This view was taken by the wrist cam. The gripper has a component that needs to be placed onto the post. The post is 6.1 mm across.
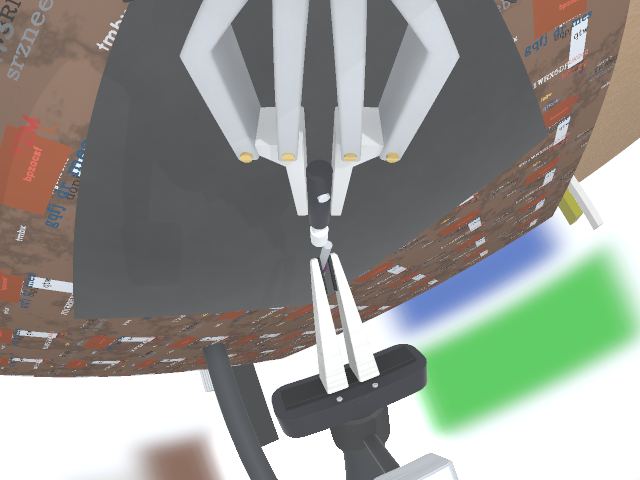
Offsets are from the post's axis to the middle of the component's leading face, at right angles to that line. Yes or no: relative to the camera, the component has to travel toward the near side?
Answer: Yes

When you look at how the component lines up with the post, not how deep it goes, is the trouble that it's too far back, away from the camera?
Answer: Yes

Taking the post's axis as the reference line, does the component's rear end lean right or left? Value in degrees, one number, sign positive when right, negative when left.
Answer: -5

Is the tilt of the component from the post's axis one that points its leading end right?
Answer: Yes
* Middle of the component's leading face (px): (319, 239)
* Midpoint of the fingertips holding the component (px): (319, 198)
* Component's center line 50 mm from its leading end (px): (319, 204)
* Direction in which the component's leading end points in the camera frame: [0.00, 0.36, 0.93]
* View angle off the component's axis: 21°
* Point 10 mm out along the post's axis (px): (329, 239)
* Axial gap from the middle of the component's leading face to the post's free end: 0.6 mm
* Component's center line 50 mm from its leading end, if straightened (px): (327, 204)
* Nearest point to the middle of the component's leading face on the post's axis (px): (328, 244)
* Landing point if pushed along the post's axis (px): (319, 239)
